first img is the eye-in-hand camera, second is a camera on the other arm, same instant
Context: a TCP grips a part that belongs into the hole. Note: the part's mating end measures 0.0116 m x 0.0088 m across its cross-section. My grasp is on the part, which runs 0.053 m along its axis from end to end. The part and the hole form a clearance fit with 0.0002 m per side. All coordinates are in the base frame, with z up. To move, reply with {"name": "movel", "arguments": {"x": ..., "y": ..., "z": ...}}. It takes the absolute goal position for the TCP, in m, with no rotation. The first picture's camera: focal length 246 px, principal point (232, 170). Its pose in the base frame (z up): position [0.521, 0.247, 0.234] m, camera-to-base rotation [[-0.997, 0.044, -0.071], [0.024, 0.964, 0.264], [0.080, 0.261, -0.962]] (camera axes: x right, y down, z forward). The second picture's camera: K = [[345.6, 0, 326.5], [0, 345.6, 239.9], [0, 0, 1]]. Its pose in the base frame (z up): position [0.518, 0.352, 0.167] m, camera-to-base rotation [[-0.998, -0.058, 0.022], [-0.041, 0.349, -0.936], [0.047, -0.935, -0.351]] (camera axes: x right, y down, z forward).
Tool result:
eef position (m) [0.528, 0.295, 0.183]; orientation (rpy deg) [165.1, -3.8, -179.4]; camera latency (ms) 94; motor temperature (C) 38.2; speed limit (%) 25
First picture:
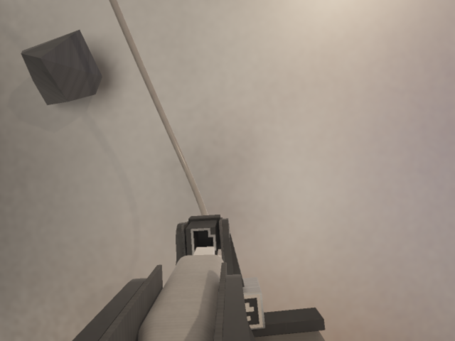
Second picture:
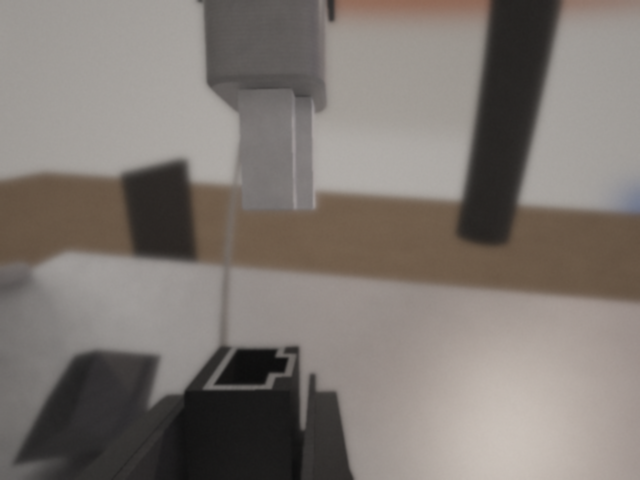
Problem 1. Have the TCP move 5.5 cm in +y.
{"name": "movel", "arguments": {"x": 0.528, "y": 0.350, "z": 0.183}}

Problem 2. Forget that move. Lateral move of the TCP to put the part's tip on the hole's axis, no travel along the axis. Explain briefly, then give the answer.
Now at [0.528, 0.295, 0.183]
Move by [0.005, 0.000, 0.000]
x: 0.528 + 0.005 = 0.533
y: 0.295 + 0.000 = 0.295
z: 0.183 + 0.000 = 0.183
Answer: {"name": "movel", "arguments": {"x": 0.533, "y": 0.295, "z": 0.183}}
